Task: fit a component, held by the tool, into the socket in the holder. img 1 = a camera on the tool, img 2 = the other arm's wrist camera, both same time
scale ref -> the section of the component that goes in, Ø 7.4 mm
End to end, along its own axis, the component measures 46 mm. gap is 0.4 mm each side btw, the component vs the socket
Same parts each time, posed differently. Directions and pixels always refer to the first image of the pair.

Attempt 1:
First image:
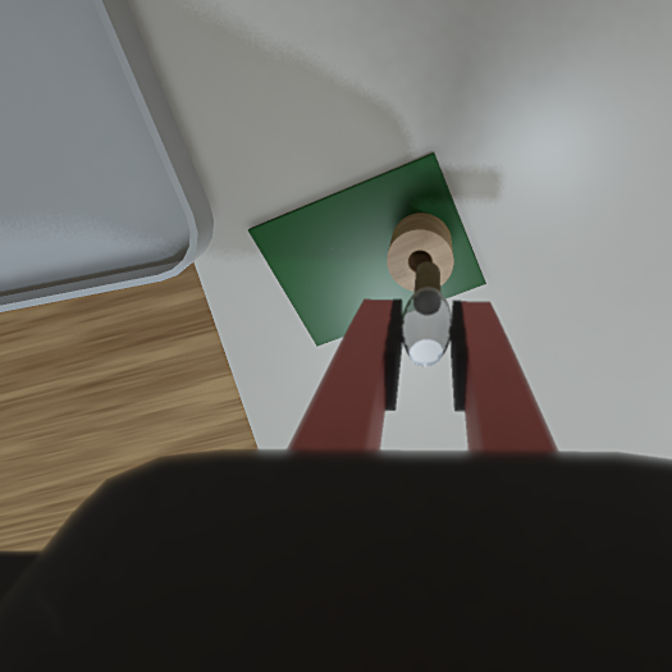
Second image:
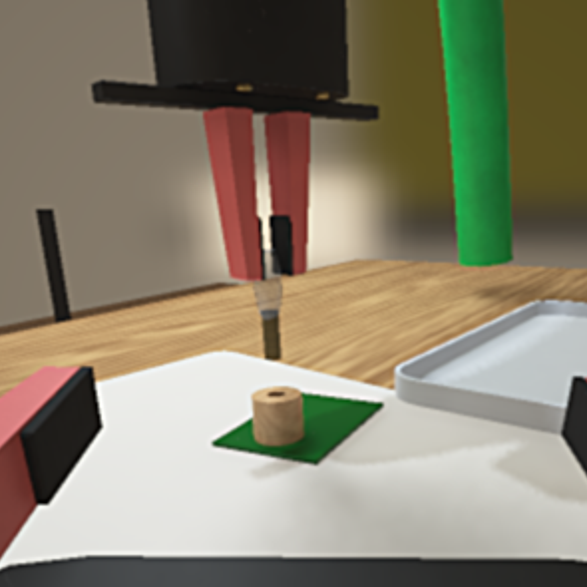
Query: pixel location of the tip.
[427, 272]
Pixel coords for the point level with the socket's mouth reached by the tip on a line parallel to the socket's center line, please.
[428, 252]
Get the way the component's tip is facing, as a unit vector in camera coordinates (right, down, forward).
[-0.03, -0.43, 0.90]

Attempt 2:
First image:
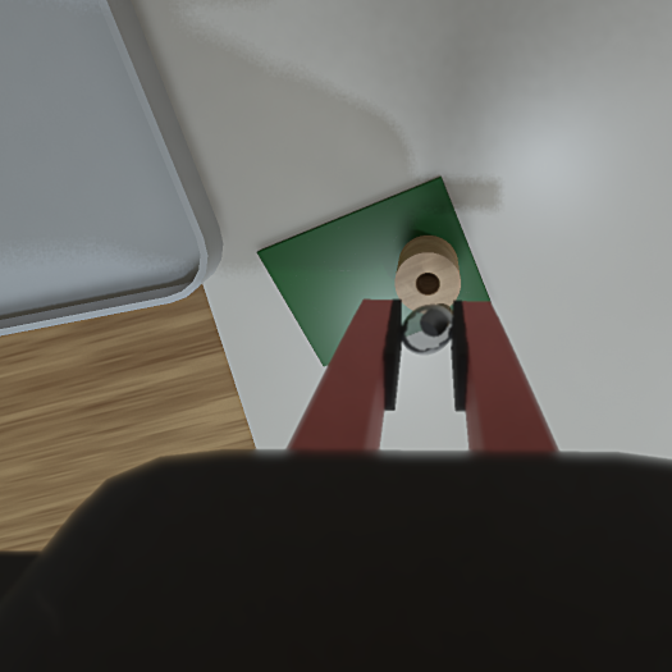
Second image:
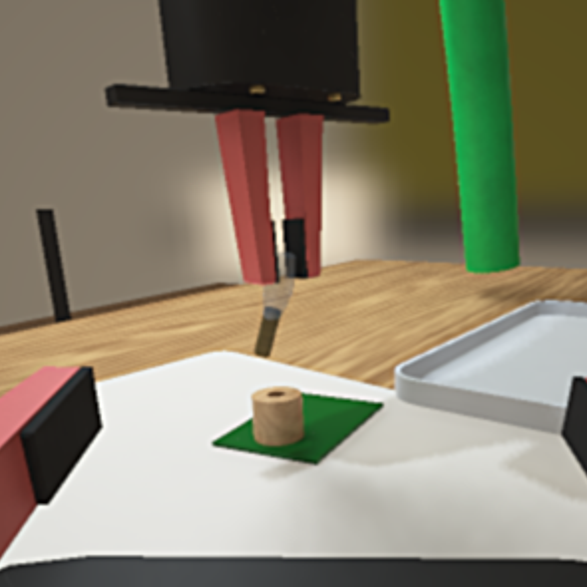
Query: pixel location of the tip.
[441, 315]
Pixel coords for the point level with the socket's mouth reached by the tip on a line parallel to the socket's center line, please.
[440, 291]
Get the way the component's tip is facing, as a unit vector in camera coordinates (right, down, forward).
[0.08, -0.07, 0.99]

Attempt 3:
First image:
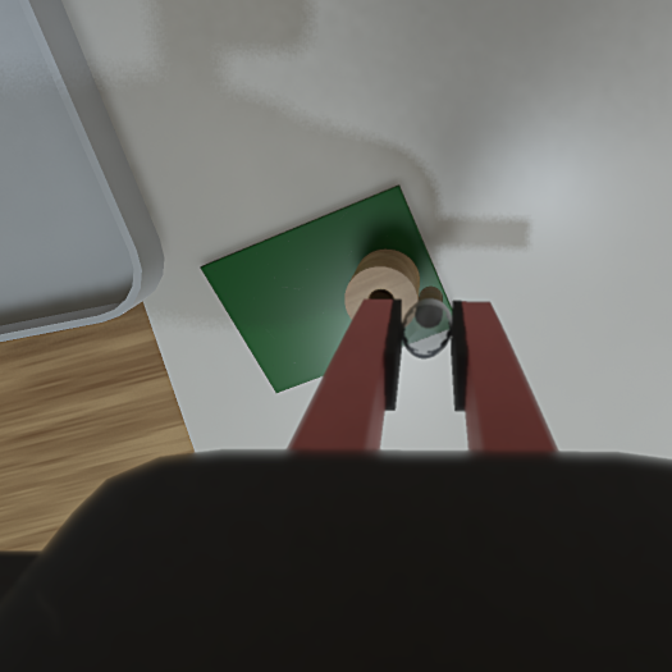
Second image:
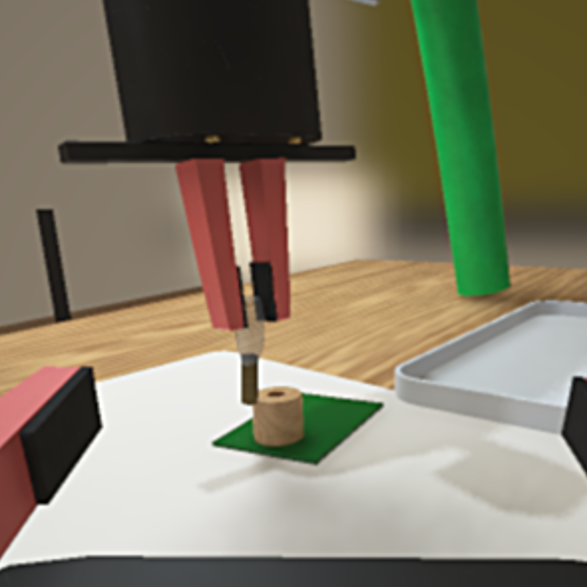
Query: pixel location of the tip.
[430, 297]
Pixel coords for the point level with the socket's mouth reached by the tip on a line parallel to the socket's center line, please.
[430, 297]
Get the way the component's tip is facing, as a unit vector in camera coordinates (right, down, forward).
[-0.01, -0.21, 0.98]

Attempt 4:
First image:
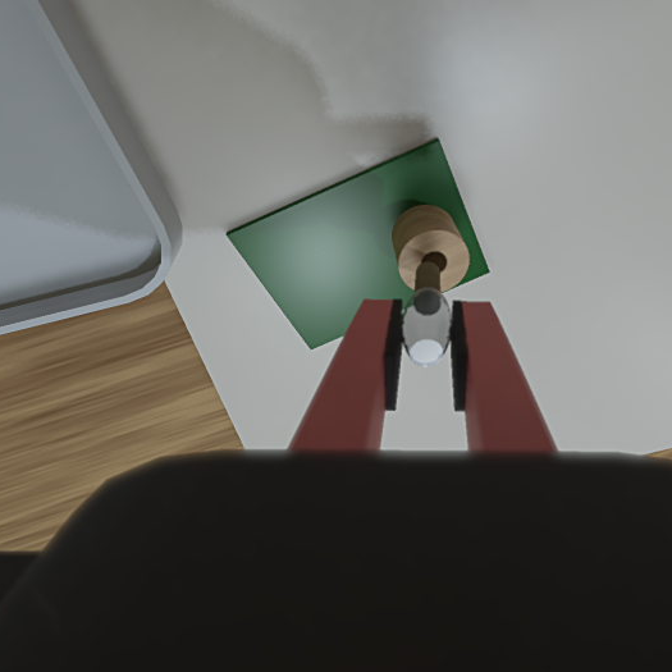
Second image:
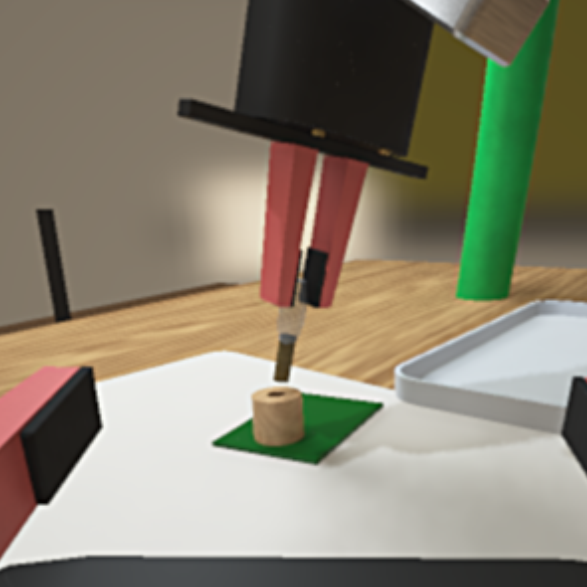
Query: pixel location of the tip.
[427, 272]
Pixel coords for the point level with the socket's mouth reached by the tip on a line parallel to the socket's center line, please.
[424, 264]
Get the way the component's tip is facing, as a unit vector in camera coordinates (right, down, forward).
[-0.03, -0.42, 0.91]

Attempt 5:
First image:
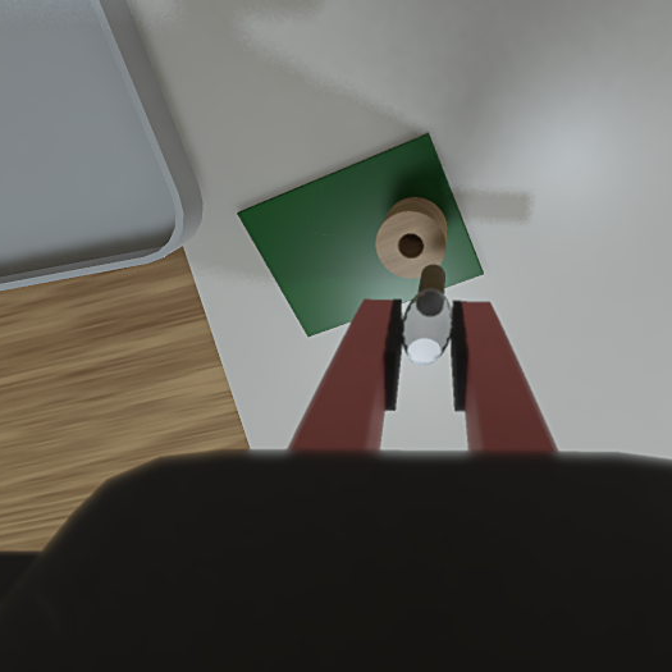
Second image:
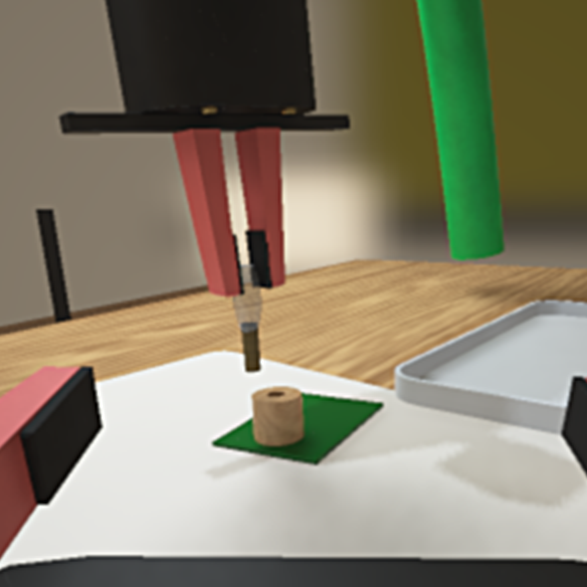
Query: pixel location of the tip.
[433, 275]
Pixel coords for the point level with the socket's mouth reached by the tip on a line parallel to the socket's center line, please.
[434, 262]
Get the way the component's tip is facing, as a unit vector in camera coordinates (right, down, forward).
[0.02, -0.40, 0.91]

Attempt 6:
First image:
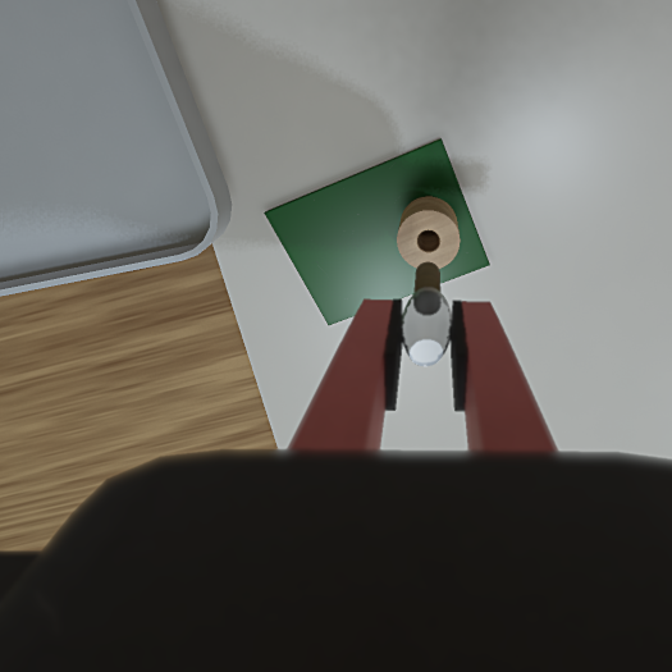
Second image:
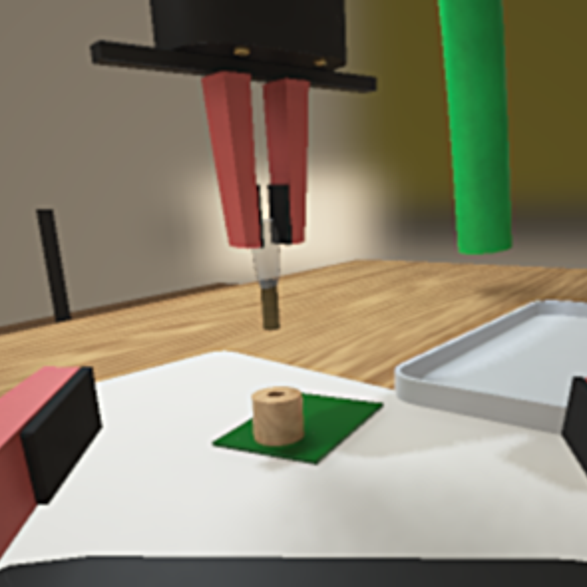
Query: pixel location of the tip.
[427, 272]
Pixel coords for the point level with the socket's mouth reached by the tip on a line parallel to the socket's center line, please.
[428, 241]
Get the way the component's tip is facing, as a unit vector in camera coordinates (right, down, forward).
[-0.03, -0.42, 0.91]
